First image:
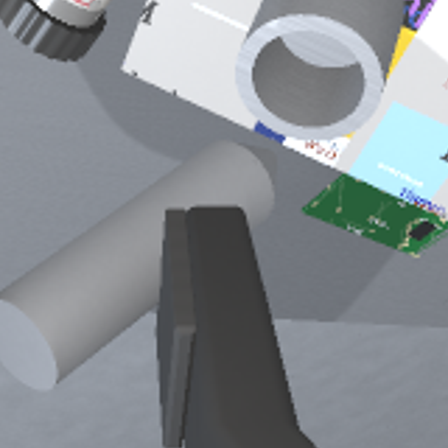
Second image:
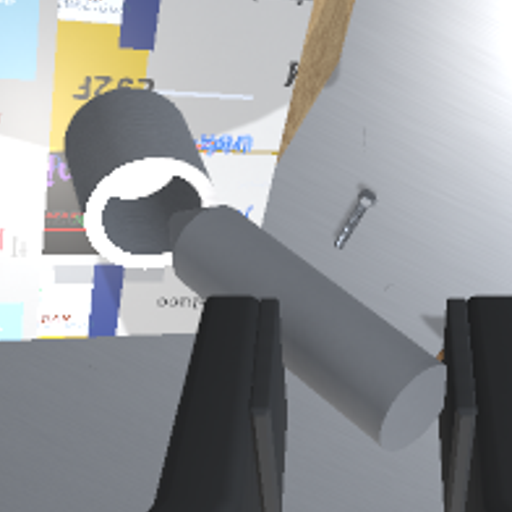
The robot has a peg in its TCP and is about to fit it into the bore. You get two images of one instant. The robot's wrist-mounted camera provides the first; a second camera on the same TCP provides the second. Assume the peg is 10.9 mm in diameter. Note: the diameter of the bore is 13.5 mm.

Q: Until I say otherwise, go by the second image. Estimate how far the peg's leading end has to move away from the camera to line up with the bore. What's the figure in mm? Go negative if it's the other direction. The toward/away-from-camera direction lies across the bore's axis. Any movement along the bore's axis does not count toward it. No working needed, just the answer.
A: 5.2

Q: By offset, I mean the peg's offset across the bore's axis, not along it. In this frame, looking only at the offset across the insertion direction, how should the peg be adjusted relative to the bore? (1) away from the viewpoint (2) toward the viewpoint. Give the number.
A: 1

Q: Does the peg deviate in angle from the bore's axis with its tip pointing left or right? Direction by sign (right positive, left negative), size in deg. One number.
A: -24

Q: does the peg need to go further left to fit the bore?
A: yes

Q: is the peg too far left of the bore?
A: no

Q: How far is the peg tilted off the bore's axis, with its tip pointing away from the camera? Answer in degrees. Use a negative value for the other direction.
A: -4

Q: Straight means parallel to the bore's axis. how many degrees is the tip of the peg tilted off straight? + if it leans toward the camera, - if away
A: +4°
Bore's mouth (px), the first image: (307, 80)
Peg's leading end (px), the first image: (270, 157)
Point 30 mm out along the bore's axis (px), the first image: (246, 244)
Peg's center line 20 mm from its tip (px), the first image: (159, 240)
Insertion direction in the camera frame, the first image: [0.34, -0.69, 0.64]
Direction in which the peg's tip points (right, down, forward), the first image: [0.69, -0.52, 0.50]
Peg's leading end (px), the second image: (176, 220)
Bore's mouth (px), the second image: (153, 215)
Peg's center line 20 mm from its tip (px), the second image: (282, 303)
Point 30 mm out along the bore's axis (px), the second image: (209, 374)
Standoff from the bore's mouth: 8.7 mm
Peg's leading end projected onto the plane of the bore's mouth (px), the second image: (160, 178)
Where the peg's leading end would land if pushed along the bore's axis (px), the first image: (286, 114)
